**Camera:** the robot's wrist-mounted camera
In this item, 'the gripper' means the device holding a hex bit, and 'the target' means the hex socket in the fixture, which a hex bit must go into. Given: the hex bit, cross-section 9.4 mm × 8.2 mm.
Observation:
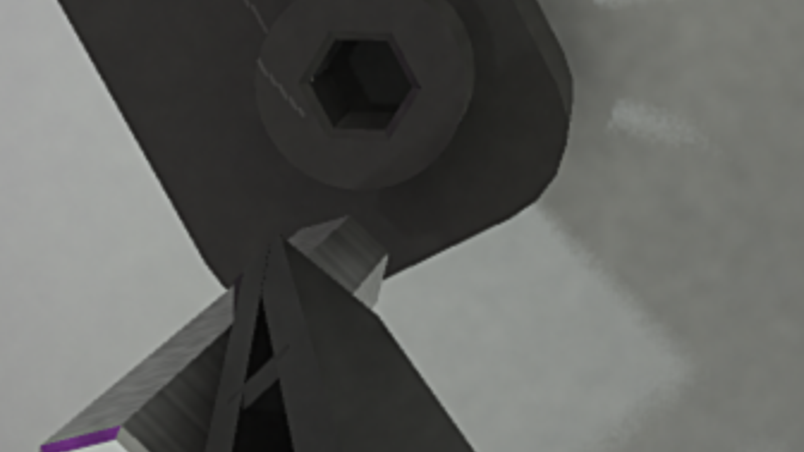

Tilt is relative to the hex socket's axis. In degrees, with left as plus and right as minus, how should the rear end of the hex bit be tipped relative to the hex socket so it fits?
-2°

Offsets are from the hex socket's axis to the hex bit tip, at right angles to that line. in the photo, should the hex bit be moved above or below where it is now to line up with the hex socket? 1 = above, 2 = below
1

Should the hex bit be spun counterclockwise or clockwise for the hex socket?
Clockwise

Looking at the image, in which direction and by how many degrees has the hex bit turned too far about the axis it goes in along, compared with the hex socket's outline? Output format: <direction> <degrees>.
counterclockwise 19

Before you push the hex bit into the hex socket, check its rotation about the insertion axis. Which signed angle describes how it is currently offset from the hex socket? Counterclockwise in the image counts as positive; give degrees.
+19°

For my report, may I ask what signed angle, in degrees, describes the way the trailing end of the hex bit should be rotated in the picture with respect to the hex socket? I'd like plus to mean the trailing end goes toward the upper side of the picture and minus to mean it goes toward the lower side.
-3°

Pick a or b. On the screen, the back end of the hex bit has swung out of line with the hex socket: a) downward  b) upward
b
